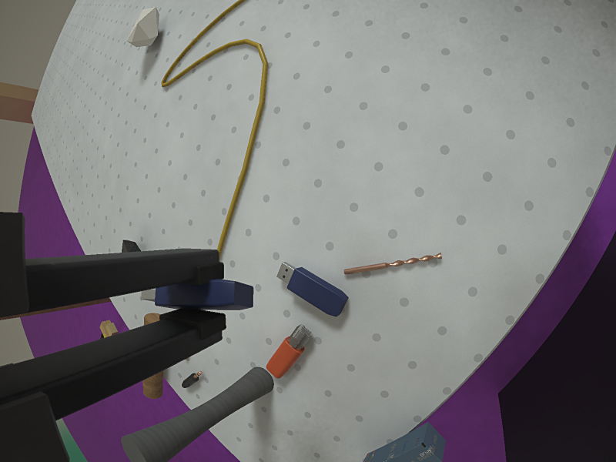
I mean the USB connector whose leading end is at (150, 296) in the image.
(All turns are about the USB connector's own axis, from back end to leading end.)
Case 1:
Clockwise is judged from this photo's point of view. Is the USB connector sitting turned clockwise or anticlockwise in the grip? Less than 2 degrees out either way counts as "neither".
clockwise
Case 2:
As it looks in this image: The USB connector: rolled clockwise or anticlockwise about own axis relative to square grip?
clockwise
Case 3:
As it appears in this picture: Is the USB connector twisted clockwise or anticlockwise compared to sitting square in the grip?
clockwise
